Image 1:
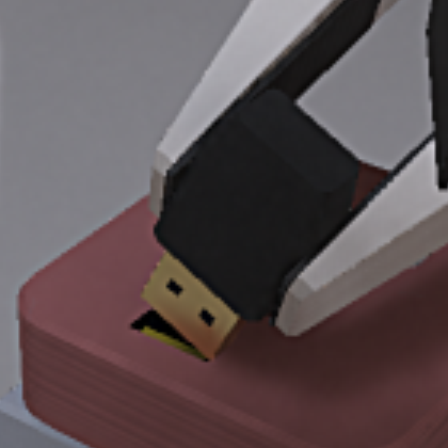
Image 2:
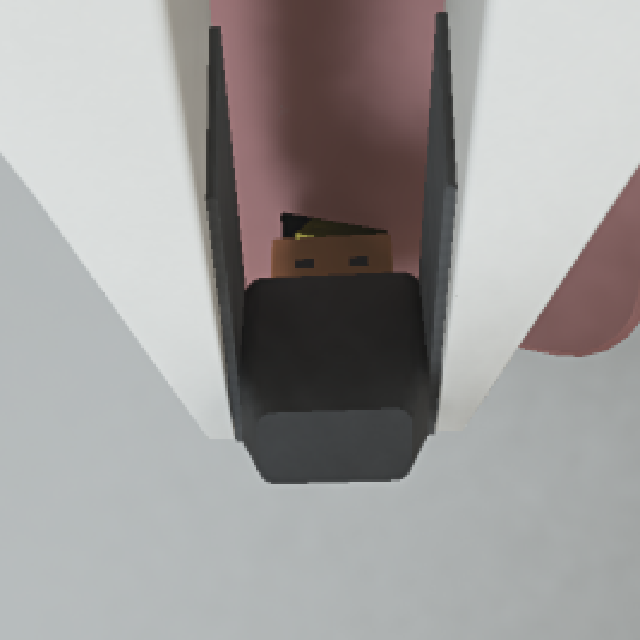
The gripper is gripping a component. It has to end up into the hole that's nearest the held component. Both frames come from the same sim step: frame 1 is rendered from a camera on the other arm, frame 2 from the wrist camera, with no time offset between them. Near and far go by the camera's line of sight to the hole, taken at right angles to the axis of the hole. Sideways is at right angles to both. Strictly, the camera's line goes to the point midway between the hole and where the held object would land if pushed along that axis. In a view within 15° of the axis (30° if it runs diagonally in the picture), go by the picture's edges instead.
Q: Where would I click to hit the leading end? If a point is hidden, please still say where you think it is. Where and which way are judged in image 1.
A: (185, 319)

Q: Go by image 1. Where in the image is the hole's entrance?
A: (178, 334)

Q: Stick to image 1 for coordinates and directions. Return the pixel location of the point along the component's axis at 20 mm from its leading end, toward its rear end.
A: (248, 220)

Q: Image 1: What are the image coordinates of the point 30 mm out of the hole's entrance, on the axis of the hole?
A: (182, 120)

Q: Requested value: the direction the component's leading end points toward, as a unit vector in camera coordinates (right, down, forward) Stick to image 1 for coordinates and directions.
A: [-0.27, 0.51, 0.82]

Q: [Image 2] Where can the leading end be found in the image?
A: (331, 255)

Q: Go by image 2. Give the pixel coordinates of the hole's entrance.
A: (334, 242)

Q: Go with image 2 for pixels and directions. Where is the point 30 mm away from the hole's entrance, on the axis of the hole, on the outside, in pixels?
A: (192, 381)

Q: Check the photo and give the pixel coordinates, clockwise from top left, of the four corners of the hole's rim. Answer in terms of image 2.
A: (280, 211), (389, 230), (388, 273), (281, 253)

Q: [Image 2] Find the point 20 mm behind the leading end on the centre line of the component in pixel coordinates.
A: (333, 359)

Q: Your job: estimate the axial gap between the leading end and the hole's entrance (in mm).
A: 2.7

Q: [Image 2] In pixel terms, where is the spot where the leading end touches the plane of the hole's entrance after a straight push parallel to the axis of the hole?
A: (342, 244)

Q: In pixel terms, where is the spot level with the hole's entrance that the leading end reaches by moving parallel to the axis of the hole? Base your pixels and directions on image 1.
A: (184, 337)

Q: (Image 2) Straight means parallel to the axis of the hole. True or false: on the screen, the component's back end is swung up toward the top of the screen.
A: False

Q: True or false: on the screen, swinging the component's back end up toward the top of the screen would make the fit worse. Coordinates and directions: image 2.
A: False

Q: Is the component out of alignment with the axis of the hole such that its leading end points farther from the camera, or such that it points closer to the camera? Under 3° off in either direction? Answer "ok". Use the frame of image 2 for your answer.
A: farther

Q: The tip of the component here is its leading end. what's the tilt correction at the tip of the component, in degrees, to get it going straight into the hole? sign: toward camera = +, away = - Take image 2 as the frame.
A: +17°

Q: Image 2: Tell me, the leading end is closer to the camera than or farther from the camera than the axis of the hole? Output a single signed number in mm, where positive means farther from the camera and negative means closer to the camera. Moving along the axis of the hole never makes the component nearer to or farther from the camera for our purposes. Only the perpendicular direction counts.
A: -0.6

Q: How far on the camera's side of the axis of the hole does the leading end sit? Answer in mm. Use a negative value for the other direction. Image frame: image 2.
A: 0.6

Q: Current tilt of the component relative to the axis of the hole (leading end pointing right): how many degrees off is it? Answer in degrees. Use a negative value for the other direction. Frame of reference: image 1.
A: -20
